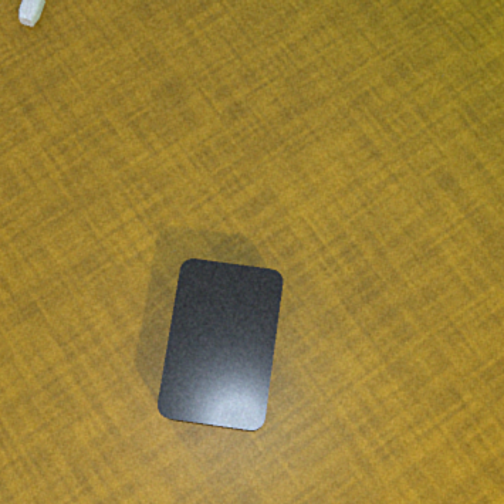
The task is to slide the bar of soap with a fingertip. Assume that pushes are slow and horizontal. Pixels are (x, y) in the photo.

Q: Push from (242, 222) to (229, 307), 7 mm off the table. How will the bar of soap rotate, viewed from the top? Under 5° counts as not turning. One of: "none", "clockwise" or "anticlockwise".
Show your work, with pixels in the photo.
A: In the photo, it goes mostly down.
The center of mass is at (222, 346).
The push's line passes through the center of mass.
Pushing down, through the center of mass, slides it with almost no turn.
Answer: none
